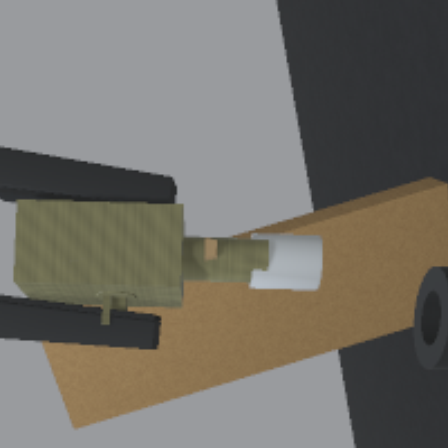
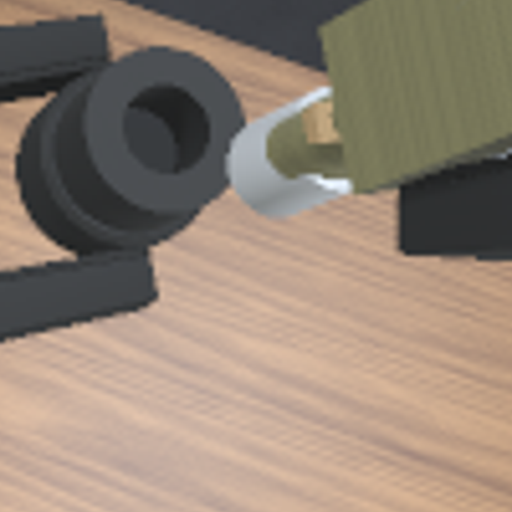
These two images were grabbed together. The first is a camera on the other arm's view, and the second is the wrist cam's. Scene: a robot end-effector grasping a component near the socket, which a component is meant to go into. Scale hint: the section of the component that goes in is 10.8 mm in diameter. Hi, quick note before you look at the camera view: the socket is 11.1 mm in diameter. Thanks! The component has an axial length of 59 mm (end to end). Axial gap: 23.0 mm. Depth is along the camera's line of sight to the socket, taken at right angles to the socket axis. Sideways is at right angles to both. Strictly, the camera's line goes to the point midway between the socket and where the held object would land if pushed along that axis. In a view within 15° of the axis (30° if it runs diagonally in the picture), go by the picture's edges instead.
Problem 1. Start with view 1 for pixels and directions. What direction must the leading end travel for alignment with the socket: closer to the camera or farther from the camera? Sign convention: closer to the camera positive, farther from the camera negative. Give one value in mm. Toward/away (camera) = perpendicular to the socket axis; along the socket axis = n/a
3.2
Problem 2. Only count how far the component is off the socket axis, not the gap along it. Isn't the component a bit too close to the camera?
No
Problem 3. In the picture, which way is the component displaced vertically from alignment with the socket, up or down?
Up
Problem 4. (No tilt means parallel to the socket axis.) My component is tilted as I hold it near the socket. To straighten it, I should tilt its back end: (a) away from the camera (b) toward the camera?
b
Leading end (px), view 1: (319, 263)
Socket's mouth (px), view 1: (430, 318)
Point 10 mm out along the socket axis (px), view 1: (382, 316)
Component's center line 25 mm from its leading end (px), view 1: (195, 259)
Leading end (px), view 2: (271, 169)
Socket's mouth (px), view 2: (166, 129)
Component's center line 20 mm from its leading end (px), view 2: (374, 122)
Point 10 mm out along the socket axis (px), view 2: (199, 106)
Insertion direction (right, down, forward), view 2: [-0.18, 0.13, 0.97]
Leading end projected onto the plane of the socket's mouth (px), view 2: (187, 214)
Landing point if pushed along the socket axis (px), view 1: (429, 267)
